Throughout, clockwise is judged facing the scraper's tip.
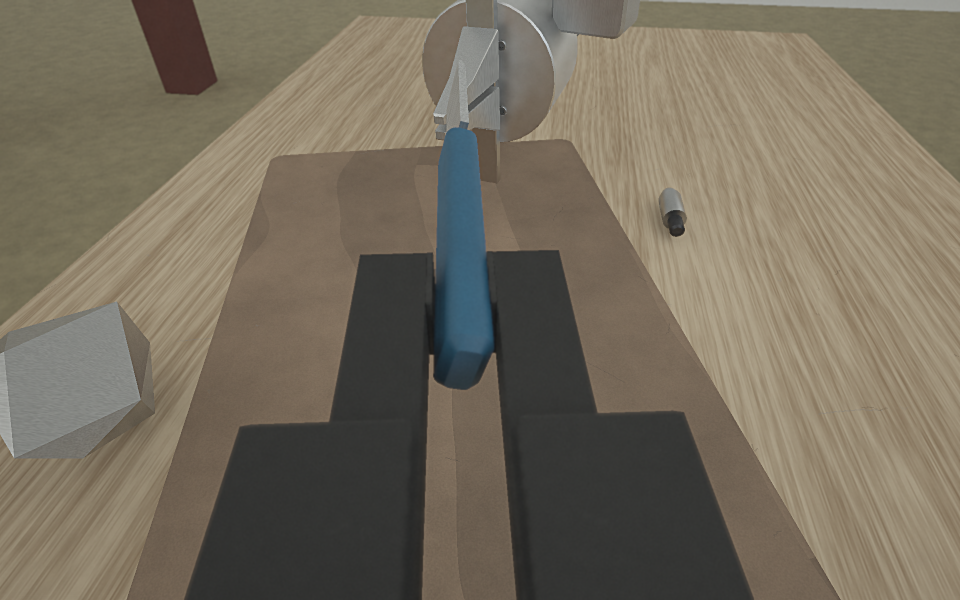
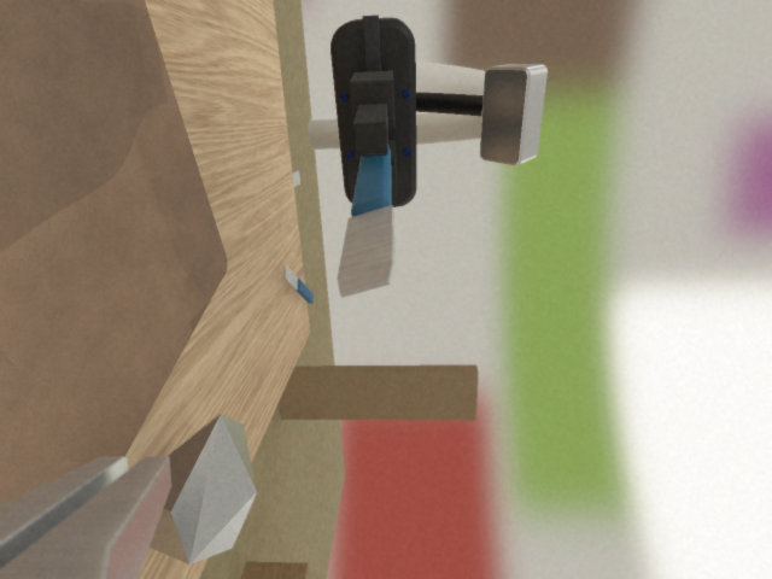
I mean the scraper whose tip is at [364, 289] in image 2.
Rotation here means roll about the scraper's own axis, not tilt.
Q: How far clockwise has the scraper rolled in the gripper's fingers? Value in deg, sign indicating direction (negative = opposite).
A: -16
